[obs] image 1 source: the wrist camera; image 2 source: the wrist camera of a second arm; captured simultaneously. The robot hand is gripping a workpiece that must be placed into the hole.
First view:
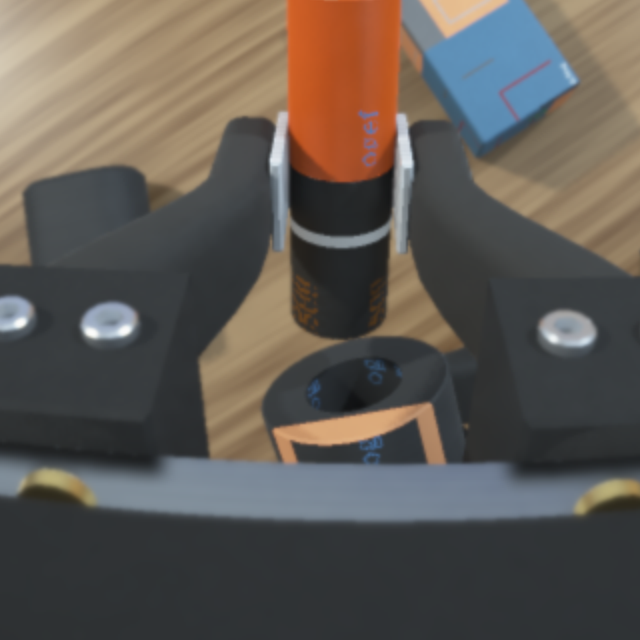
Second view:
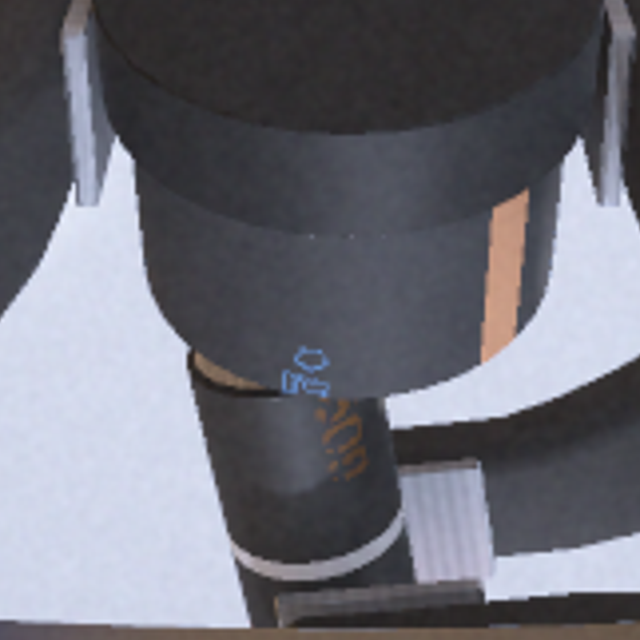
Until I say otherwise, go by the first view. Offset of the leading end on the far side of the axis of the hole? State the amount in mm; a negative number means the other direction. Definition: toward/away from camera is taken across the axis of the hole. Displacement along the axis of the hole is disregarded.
5

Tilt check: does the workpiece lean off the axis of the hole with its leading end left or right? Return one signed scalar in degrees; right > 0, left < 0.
-13

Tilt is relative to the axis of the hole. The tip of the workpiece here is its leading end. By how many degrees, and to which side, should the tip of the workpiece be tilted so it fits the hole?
13° to the right

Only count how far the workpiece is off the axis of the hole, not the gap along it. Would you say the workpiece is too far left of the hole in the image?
No

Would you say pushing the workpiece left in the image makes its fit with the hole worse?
No

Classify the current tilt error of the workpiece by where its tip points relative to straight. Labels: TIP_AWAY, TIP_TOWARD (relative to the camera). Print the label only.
TIP_AWAY

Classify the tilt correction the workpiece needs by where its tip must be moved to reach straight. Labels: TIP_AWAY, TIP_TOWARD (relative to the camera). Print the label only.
TIP_TOWARD

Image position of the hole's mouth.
[353, 383]

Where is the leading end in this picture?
[338, 312]

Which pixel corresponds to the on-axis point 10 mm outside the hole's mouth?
[337, 326]

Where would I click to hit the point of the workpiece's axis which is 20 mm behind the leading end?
[340, 195]

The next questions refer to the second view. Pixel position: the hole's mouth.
[348, 249]

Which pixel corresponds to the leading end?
[278, 340]

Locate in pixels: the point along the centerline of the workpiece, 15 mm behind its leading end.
[310, 497]

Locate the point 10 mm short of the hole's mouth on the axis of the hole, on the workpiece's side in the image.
[348, 346]

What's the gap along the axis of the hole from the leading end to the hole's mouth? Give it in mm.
10 mm

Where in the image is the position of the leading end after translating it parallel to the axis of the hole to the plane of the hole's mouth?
[274, 247]

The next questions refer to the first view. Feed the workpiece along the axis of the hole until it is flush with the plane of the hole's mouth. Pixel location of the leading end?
[353, 366]
